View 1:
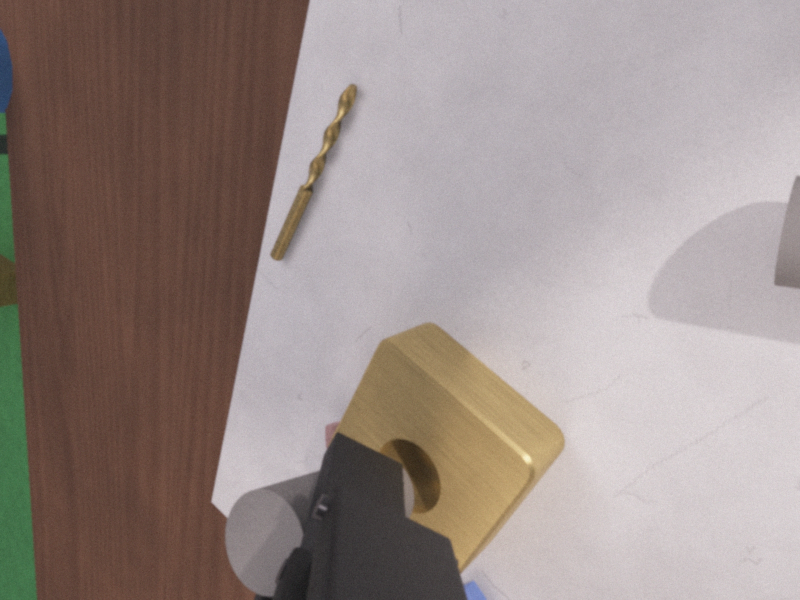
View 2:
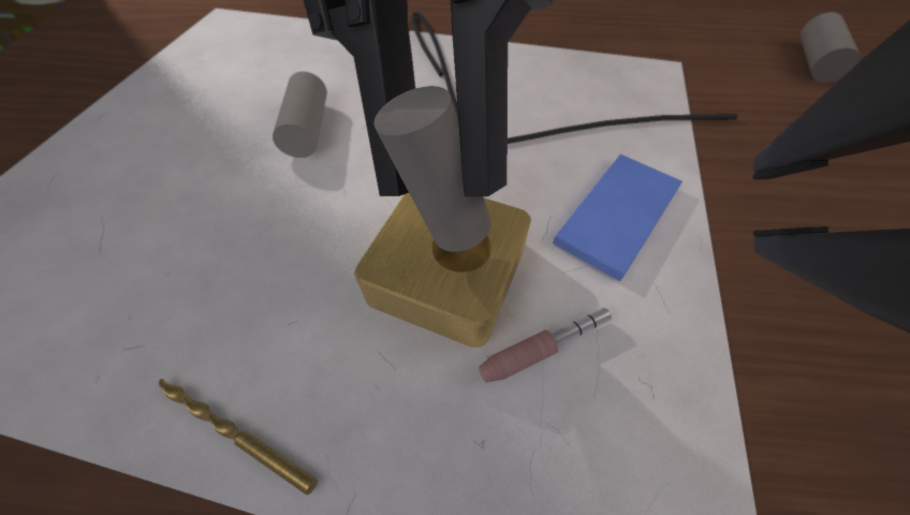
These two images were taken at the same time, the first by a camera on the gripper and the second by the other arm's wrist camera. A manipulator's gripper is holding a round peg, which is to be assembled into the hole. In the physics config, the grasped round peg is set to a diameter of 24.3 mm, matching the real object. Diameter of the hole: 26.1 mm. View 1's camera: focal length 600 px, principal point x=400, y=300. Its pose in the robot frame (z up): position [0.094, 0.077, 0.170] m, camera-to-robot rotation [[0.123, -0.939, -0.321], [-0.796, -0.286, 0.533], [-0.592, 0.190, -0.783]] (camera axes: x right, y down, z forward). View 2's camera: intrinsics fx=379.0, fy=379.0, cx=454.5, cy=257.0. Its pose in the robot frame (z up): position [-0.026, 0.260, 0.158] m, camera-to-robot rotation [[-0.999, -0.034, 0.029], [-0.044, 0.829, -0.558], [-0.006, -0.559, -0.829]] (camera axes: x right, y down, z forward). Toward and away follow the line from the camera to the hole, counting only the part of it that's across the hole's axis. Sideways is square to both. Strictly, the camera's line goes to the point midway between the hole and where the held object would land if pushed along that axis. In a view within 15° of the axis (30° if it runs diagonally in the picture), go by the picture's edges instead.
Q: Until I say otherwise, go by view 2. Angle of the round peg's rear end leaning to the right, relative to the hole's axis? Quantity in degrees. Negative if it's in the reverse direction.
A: -16.6
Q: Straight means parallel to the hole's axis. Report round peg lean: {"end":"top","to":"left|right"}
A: {"end":"top","to":"left"}
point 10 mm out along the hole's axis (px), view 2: x=461, y=232
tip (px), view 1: x=379, y=493
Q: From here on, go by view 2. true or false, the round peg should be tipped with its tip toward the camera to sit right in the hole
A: false
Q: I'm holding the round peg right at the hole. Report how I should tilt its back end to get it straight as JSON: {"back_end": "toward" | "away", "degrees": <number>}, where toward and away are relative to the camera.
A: {"back_end": "toward", "degrees": 4.1}
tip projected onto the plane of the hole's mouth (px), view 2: x=461, y=248
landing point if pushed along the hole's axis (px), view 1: x=406, y=475
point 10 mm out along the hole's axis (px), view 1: x=389, y=489
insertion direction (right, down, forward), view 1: [0.59, -0.19, 0.78]
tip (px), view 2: x=461, y=227
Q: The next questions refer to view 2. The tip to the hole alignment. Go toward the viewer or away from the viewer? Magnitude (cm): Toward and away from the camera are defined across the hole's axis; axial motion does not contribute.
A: away, 0.07 cm
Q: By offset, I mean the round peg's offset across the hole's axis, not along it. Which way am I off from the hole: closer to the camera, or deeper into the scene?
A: Closer to the camera.
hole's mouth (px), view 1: x=407, y=476
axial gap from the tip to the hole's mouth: 1.41 cm
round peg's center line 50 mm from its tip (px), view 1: x=273, y=537
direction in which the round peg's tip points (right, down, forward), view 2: [0.29, 0.60, 0.75]
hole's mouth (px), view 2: x=461, y=246
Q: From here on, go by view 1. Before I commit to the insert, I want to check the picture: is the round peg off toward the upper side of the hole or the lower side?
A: It's off toward the upper side in the picture.
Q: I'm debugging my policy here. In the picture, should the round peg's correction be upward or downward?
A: Downward
